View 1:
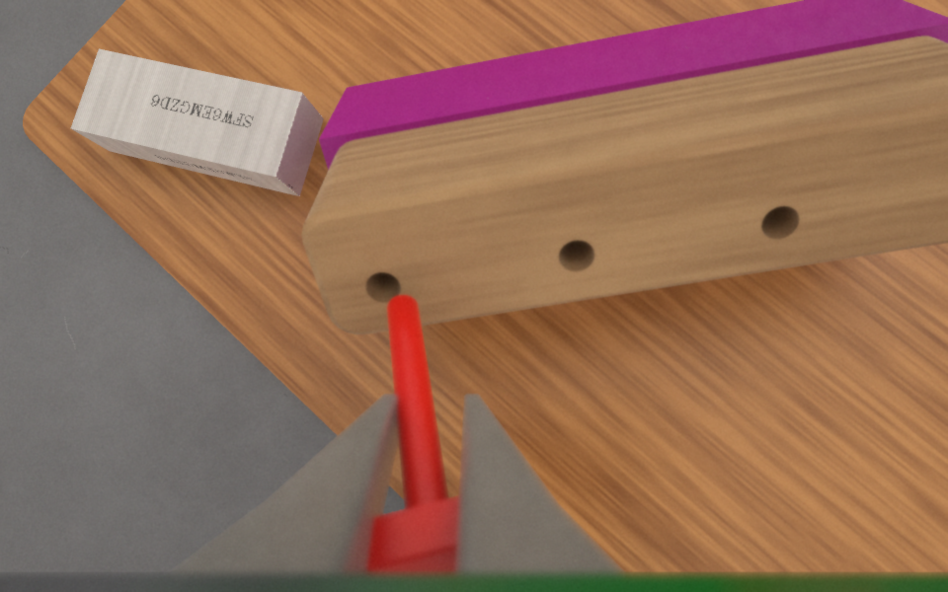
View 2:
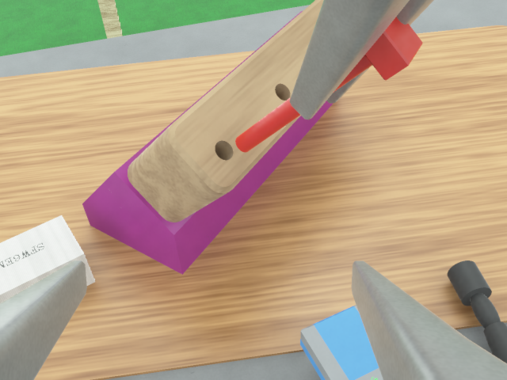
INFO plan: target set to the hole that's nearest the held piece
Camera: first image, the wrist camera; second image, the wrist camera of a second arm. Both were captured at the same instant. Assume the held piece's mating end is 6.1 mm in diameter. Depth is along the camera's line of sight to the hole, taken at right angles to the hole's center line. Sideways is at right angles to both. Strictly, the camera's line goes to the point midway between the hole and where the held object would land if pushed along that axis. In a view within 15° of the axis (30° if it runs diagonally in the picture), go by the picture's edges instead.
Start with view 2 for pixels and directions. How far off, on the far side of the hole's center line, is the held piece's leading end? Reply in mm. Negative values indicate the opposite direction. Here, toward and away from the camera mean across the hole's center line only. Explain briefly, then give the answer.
View 2: tip at [242, 144], hole at [224, 150]
View 1: tip at [402, 308], hole at [383, 287]
Let g be the gap along the axis, d the offset away from view 2's camera, and s the offset downward in view 2
s ≈ 2.0 mm
In view 2 it looks 6.3 mm out along the axis: 0.6 g + 0.8 d - 0.01 s = 6.3
In view 1 it looks 4.5 mm across the axis (right is positive): 0.95 d + 0.3 s = 4.5
Solving: g = 5.1 mm, d = 4.1 mm
Answer: 4.1

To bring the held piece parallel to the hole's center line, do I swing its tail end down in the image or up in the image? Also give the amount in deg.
0°

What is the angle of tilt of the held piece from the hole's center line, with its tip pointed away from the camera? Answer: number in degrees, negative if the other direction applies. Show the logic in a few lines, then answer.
Tip at [242, 144]
50 mm back along its center line: [352, 65]
If it were straight, that would be at [339, 75]
The difference has a component of 18.2 px away from the camera
At about 2.41 px/mm, that's 18.2 / 2.41 = 7.6 mm
Its tail end leans asin(7.6 / 50) = 9° that way, so its tip points toward the camera
Answer: -9
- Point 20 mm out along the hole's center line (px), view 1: [371, 345]
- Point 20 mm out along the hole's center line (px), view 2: [255, 127]
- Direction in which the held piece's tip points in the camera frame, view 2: [-0.61, 0.37, 0.70]
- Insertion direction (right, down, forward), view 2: [-0.52, 0.30, 0.80]
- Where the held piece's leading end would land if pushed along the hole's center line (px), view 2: [235, 149]
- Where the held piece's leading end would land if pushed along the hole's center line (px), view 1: [404, 295]
